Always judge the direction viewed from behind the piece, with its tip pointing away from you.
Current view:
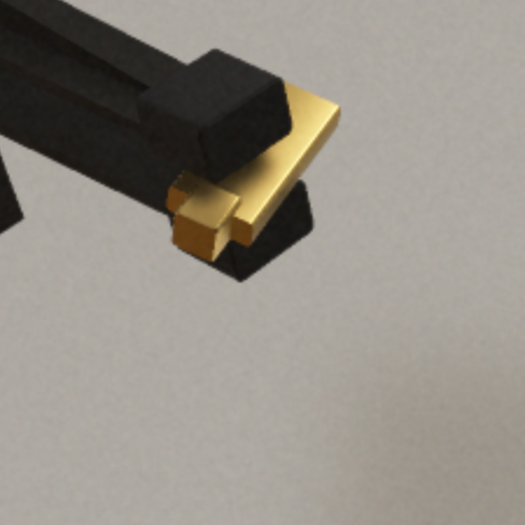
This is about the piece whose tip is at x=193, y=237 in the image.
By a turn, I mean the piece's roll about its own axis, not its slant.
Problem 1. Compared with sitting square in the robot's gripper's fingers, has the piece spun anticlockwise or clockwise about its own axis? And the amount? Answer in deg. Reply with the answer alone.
20° anticlockwise

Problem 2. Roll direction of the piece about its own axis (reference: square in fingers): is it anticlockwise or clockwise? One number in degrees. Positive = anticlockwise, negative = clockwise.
+20

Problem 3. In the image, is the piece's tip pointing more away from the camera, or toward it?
Toward
